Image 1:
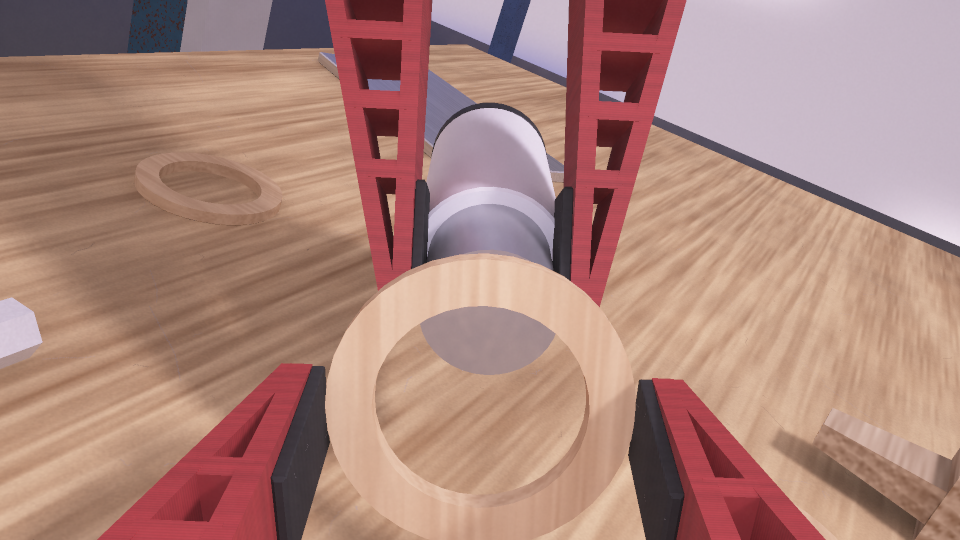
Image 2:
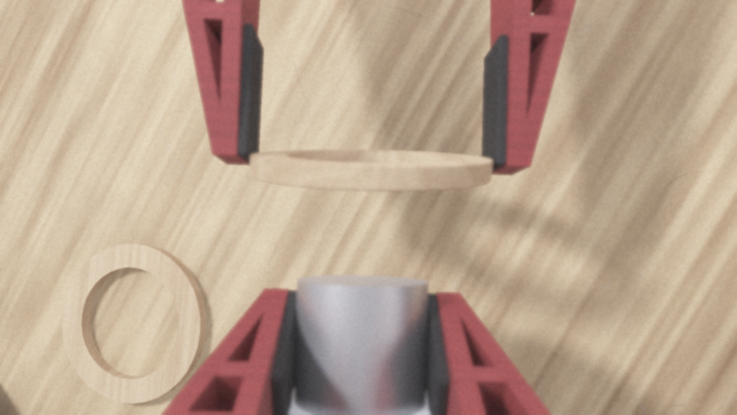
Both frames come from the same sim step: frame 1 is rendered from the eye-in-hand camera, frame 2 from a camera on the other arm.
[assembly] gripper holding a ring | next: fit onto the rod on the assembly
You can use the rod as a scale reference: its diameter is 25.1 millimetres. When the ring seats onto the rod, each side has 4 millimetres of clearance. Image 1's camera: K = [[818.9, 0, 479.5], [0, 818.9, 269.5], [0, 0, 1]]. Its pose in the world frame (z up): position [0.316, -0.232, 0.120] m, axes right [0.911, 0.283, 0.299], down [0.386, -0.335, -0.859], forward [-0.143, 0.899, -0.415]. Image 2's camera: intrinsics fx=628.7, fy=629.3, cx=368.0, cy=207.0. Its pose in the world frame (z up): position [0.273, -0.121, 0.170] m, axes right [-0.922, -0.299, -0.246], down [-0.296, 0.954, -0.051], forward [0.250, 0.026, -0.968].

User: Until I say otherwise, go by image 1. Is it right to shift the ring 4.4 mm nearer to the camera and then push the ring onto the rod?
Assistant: Not yet. Tilt the ring's tail end 10 degrees further from the camera, pivoting on its leading end. Then make that move, and guide it straight on.
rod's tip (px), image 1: [489, 314]
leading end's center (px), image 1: [480, 399]
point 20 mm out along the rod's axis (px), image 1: [489, 374]
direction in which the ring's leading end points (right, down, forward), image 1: [0.00, -0.25, 0.97]
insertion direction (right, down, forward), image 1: [0.01, -0.42, 0.91]
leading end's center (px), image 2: [371, 176]
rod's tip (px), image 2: [362, 280]
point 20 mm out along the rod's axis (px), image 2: [365, 176]
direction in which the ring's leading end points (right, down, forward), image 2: [-0.02, 0.99, 0.15]
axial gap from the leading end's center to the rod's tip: 20.3 mm
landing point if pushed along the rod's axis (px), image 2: [368, 278]
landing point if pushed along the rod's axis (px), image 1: [481, 336]
